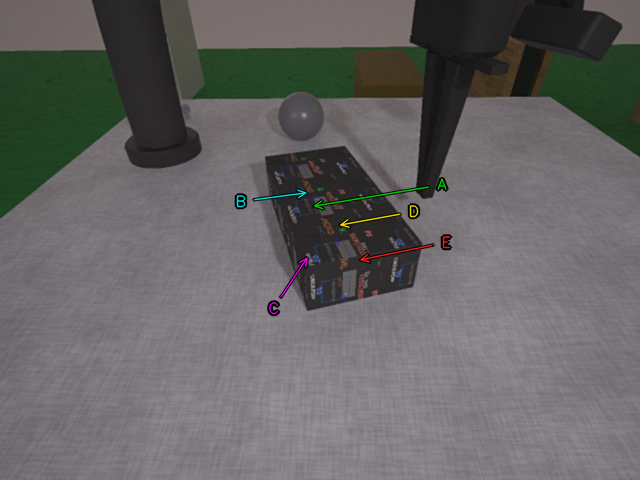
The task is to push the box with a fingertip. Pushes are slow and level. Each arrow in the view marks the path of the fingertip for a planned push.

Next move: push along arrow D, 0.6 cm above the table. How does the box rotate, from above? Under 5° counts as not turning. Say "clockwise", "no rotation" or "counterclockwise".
no rotation

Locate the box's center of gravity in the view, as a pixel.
(329, 213)
